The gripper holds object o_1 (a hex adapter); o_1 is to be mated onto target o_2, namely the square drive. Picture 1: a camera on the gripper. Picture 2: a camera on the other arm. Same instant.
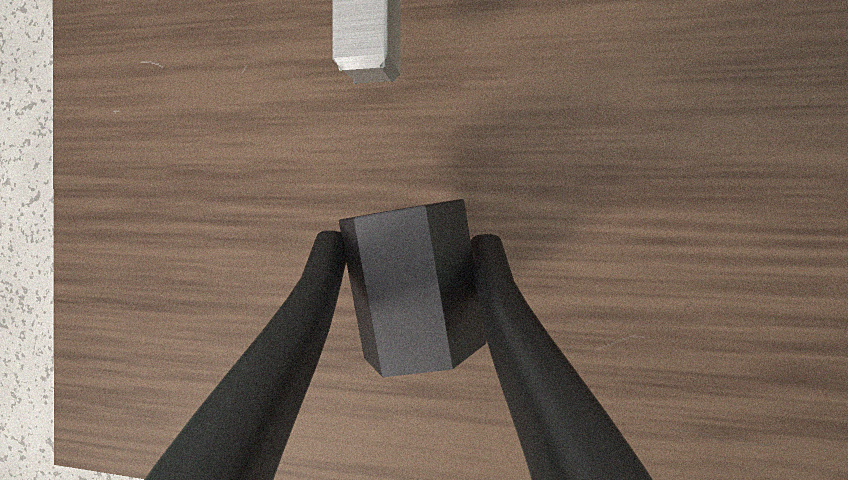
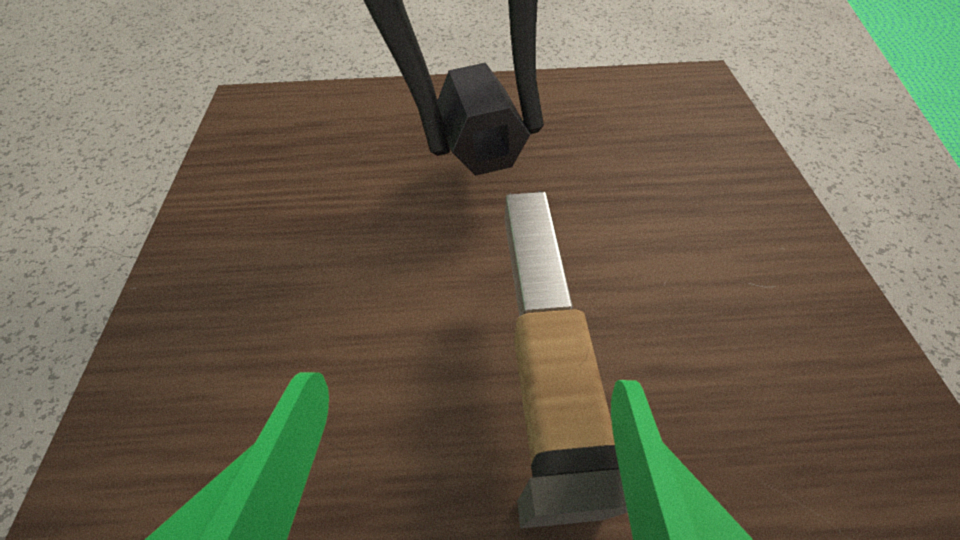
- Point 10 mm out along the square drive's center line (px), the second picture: (519, 180)
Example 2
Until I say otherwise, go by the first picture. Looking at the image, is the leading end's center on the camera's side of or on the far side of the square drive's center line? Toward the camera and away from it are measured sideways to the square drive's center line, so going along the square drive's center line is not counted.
Camera's side
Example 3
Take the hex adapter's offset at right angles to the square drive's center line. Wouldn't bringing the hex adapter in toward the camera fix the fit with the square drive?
No
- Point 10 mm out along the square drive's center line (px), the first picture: (367, 119)
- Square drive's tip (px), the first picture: (367, 75)
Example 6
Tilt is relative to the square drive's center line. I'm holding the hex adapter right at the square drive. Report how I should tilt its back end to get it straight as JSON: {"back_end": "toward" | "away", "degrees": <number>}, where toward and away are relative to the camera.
{"back_end": "toward", "degrees": 3}
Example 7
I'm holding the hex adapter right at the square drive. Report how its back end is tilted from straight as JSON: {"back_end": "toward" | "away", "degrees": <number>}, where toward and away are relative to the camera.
{"back_end": "away", "degrees": 3}
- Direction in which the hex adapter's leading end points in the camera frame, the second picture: [0.24, 0.75, -0.62]
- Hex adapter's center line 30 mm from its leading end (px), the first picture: (421, 333)
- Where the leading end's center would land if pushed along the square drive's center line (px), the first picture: (400, 75)
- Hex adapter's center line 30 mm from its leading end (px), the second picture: (473, 102)
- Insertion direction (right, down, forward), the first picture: [0.00, -1.00, -0.03]
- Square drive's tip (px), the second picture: (523, 202)
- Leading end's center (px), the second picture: (491, 143)
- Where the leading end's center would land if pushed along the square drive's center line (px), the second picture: (501, 206)
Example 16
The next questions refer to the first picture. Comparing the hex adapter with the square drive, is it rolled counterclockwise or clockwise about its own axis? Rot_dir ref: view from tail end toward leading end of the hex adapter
Clockwise
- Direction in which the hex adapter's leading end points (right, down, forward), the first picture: [-0.17, -0.98, -0.09]
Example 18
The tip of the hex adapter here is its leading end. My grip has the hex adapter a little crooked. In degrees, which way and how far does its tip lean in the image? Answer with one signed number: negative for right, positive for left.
10°
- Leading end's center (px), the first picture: (399, 209)
